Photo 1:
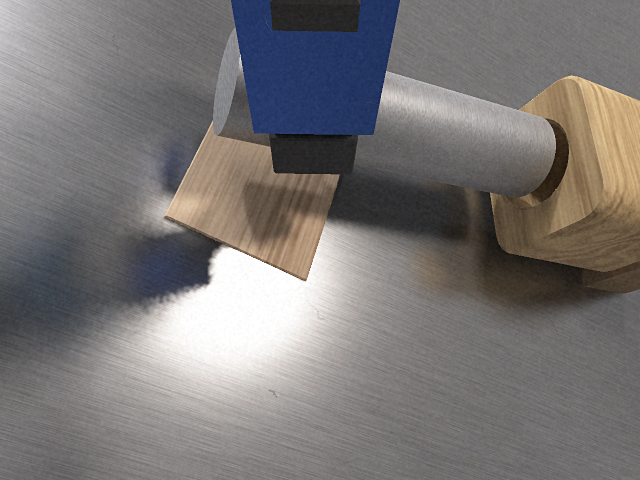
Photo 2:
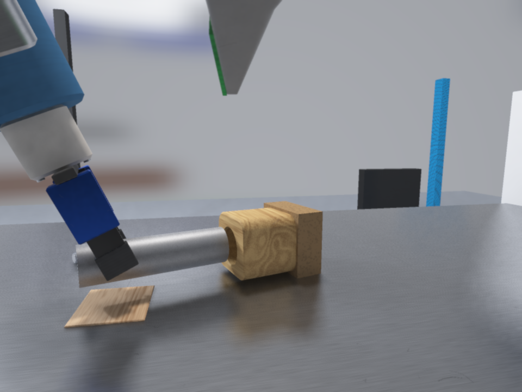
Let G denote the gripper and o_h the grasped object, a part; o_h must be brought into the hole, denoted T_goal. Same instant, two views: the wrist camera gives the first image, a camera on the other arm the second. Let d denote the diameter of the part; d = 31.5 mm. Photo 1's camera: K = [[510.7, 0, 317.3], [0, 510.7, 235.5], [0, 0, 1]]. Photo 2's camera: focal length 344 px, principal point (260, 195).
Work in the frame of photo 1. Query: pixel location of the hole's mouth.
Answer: (530, 164)

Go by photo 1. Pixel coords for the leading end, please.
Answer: (521, 156)

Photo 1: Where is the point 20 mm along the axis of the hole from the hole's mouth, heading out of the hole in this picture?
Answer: (489, 152)

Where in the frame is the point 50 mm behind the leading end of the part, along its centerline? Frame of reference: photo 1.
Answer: (411, 128)

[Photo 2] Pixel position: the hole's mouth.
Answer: (229, 246)

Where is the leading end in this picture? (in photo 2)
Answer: (221, 244)

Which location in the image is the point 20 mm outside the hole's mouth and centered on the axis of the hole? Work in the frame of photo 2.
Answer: (208, 249)

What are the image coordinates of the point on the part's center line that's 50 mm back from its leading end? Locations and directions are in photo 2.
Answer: (165, 252)

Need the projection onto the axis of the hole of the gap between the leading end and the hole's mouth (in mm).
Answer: 7.1 mm

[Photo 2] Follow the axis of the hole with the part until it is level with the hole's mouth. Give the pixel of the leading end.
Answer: (229, 243)

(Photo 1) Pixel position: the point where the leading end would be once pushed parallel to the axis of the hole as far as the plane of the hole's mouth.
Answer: (535, 160)

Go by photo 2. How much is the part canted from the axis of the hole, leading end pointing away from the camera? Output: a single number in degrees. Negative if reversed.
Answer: 2

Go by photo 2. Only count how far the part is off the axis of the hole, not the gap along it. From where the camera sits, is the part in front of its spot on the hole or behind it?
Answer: in front
